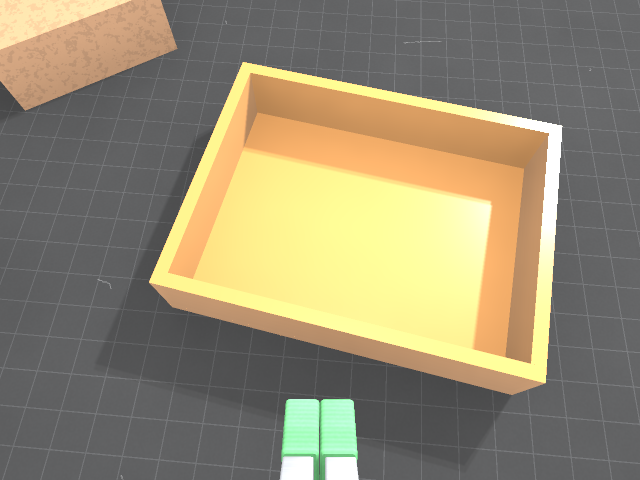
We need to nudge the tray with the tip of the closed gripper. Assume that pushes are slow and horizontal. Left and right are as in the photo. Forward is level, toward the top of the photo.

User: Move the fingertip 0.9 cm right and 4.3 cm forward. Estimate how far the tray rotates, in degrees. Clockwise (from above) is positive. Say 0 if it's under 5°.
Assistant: 0

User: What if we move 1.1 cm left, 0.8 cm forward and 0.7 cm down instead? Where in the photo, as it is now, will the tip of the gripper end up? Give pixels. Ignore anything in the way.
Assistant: [281, 397]
